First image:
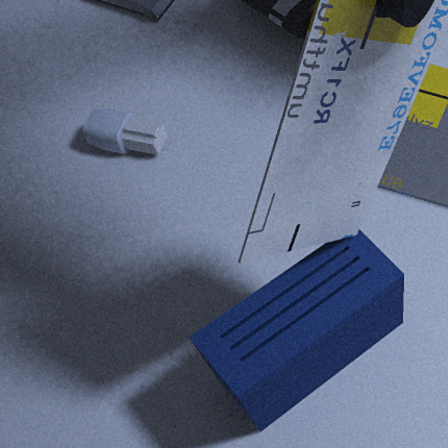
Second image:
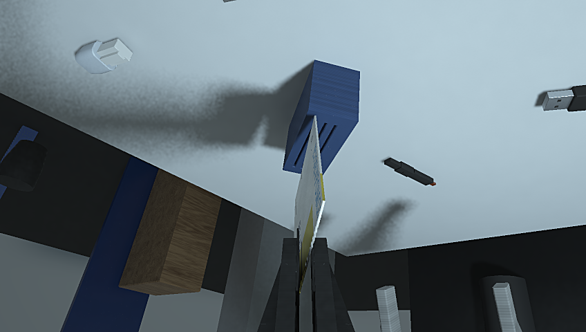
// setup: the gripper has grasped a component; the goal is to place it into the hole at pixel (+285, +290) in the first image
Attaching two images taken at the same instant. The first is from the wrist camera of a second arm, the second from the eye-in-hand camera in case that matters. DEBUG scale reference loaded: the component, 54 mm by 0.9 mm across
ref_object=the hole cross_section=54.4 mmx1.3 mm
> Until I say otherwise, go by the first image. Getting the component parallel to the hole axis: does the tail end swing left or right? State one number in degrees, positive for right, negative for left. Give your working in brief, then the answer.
Leading end at [302, 247]
50 mm back along its center line: [357, 101]
If it were straight, that would be at [276, 134]
The difference has a component of 91.4 px right
At about 3.76 px/mm, that's 91.4 / 3.76 = 24.3 mm
Its tail end leans asin(24.3 / 50) = 29° that way, so its leading end points left
Answer: -29
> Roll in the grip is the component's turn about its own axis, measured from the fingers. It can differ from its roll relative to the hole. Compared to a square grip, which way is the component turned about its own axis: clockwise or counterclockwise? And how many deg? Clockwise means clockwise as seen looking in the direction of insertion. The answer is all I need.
12 degrees clockwise
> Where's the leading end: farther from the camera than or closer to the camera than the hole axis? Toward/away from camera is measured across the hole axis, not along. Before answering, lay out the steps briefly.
The first image: leading end at [302, 247], hole at [285, 290]
The second image: leading end at [304, 160], hole at [303, 146]
Let g be the gap along the axis, d the offset away from the first image's camera, and s the offset to the right in the first image
s ≈ 9.1 mm
In the first image it looks 11.7 mm out along the axis: 0.53 g + 0.85 d - 0.03 s = 11.7
In the second image it looks 7.6 mm out along the axis: 0.84 g - 0.31 d - 0.44 s = 7.6
Solving: g = 15.5 mm, d = 4.4 mm
Answer: farther
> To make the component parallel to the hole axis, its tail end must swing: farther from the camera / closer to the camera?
closer
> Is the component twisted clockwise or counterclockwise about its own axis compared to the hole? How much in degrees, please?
4 degrees counterclockwise
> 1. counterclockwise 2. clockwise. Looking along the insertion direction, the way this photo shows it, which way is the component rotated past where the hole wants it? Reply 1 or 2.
1
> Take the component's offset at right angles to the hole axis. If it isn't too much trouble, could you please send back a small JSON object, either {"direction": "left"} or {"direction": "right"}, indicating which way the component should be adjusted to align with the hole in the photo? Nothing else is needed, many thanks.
{"direction": "left"}
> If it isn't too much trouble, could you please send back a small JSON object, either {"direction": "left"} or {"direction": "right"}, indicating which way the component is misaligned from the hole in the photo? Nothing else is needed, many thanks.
{"direction": "right"}
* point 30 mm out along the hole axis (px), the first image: [270, 239]
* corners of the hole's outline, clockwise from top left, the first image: [221, 333], [344, 247], [346, 249], [223, 336]
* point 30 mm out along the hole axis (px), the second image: [298, 190]
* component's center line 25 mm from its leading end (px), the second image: [305, 181]
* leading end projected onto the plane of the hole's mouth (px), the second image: [307, 137]
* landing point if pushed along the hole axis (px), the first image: [308, 273]
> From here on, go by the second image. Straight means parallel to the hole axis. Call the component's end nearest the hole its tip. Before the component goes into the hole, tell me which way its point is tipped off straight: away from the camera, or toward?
Away
